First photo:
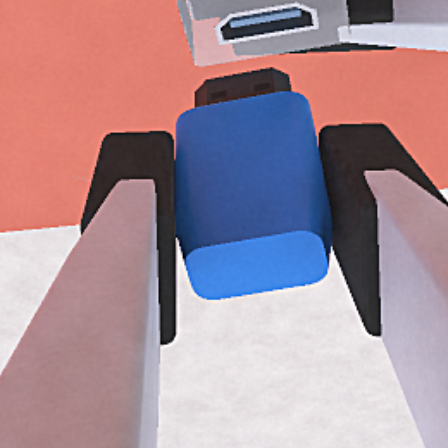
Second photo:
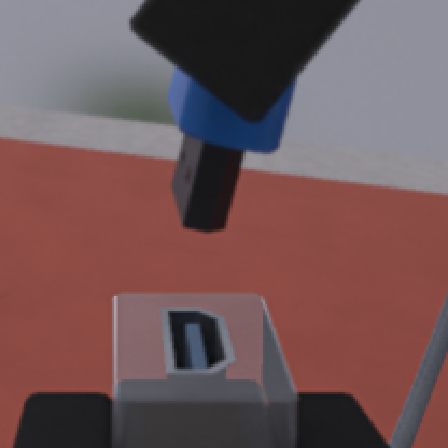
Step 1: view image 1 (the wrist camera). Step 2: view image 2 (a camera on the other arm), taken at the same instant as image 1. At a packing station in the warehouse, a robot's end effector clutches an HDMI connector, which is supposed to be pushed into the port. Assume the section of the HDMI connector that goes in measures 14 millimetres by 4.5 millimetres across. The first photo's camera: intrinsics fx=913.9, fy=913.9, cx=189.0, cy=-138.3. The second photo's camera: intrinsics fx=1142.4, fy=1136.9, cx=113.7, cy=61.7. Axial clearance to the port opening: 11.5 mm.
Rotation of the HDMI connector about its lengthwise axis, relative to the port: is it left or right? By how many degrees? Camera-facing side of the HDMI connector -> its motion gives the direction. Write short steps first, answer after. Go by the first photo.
Across its leading end, its midline runs from (195, 93) to (288, 75)
Matched to the port, that would run from (195, 92) to (289, 76)
So it's rolled about 2° left
Final answer: 2° left
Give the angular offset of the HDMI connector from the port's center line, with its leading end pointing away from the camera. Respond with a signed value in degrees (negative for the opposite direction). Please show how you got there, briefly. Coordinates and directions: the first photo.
Leading end at (242, 84)
30 mm back along its center line: (255, 245)
If it were straight, that would be at (264, 281)
The difference has a component of 30.5 px toward the camera
At about 4.49 px/mm, that's 30.5 / 4.49 = 6.8 mm
Its tail end leans asin(6.8 / 30) = 13° that way, so its leading end points away from the camera
Final answer: 13
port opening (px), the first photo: (266, 22)
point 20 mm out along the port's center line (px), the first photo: (282, 128)
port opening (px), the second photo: (196, 338)
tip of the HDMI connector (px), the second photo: (197, 211)
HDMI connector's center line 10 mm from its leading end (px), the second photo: (221, 117)
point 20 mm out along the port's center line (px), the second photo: (198, 140)
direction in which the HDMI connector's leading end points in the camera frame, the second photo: [-0.23, 0.96, 0.16]
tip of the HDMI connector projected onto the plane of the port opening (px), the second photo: (195, 319)
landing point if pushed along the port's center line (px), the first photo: (235, 26)
